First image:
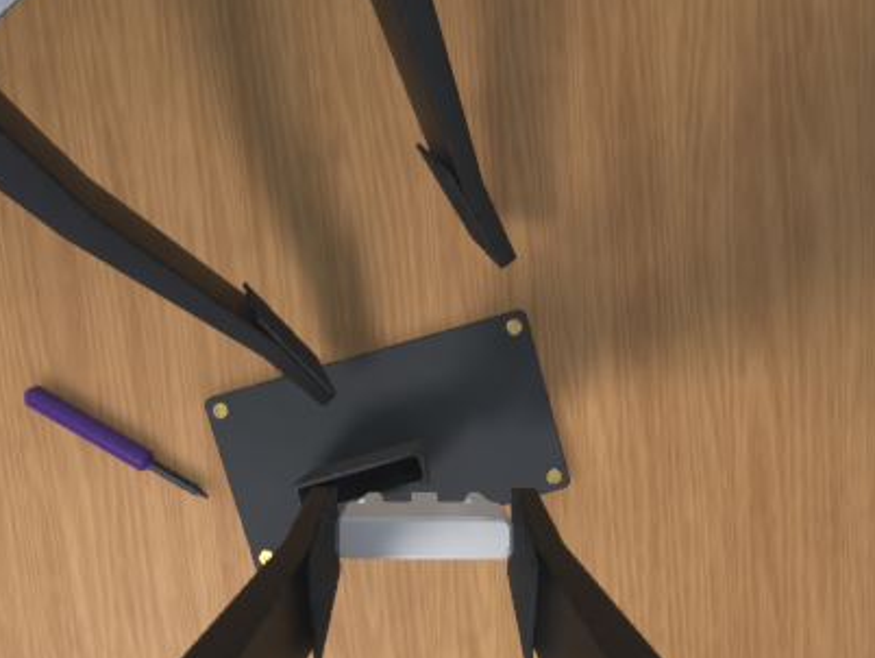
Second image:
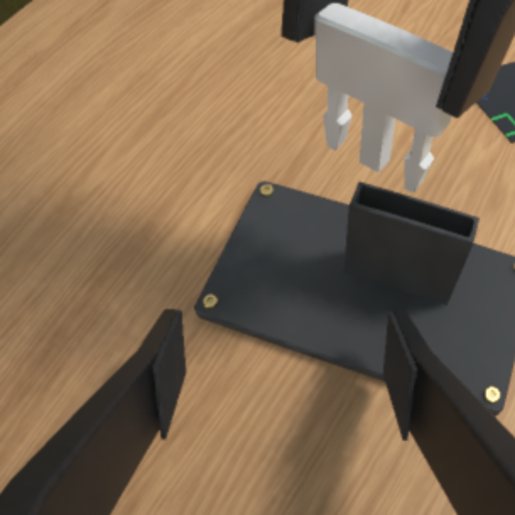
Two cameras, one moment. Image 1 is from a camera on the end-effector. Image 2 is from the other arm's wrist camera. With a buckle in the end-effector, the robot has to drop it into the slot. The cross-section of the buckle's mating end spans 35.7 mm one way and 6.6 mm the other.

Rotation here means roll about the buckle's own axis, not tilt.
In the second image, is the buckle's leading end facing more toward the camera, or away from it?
away

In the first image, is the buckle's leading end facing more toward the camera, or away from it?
away
